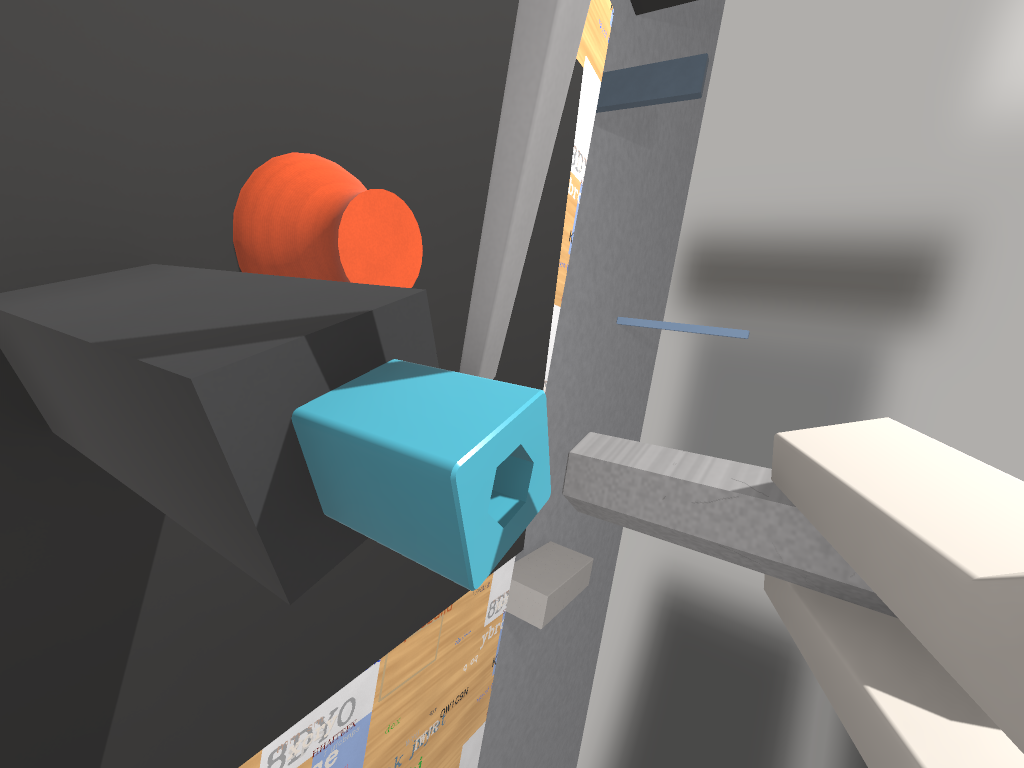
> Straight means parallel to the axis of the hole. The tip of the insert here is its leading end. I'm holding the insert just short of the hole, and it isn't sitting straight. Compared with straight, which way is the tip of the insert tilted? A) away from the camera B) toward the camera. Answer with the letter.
A
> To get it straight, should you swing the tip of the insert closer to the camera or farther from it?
closer
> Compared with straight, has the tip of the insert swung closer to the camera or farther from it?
farther
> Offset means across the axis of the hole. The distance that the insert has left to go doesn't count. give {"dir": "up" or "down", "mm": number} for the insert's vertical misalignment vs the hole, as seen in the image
{"dir": "up", "mm": 4.9}
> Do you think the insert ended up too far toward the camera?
No
